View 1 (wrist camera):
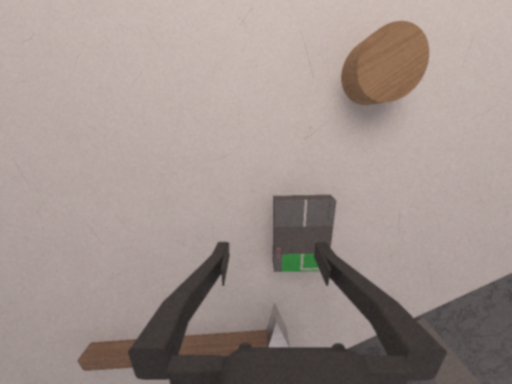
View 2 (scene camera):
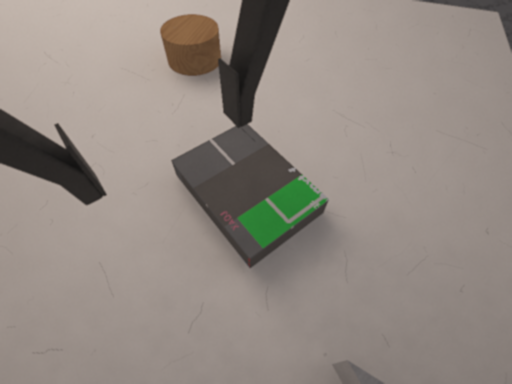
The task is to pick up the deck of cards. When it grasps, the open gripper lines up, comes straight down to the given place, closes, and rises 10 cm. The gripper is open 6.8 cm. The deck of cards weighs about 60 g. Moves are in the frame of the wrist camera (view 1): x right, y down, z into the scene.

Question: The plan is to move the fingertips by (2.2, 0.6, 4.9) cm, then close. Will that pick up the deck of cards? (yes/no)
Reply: no
